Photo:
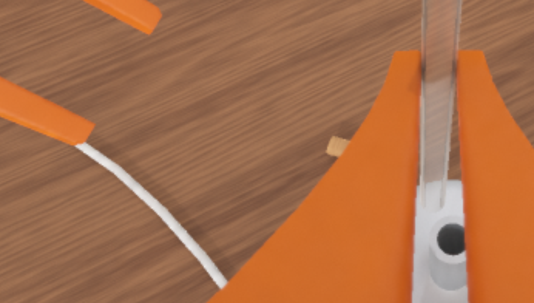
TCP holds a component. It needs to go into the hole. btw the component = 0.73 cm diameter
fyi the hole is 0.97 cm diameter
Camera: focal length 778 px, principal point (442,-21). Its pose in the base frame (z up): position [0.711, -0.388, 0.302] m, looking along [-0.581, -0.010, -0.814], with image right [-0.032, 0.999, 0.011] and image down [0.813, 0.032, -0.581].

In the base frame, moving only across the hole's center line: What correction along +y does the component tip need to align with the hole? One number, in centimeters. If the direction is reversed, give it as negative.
0.63
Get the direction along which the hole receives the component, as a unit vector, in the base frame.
[0.00, 0.00, -1.00]
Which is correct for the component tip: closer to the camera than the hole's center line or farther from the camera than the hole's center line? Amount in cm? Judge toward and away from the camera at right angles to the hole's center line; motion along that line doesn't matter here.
Farther, 0.53 cm
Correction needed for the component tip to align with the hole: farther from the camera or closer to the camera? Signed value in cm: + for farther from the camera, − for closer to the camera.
-0.53
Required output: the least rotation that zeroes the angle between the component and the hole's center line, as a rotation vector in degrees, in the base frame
[1, 0, 0]
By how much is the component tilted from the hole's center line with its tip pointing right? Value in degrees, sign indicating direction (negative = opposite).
-1
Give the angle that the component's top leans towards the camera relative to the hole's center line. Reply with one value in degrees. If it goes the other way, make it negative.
0
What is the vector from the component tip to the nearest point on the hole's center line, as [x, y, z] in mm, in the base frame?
[5.3, 6.3, 0.0]
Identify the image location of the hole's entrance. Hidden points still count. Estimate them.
(452,239)
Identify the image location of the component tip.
(432,200)
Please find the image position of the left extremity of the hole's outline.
(436,238)
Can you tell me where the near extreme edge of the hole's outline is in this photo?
(452,255)
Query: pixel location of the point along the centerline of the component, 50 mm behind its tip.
(436,123)
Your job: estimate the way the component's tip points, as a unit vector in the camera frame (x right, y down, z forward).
[-0.03, 0.58, 0.81]
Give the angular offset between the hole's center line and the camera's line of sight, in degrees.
17°
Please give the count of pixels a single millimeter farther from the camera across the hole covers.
3.4
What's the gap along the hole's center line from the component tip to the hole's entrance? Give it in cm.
1.80 cm
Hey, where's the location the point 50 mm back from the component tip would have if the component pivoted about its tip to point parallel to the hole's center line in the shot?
(432,124)
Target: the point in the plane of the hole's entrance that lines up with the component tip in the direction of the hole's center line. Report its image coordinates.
(432,220)
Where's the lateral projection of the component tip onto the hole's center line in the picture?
(454,219)
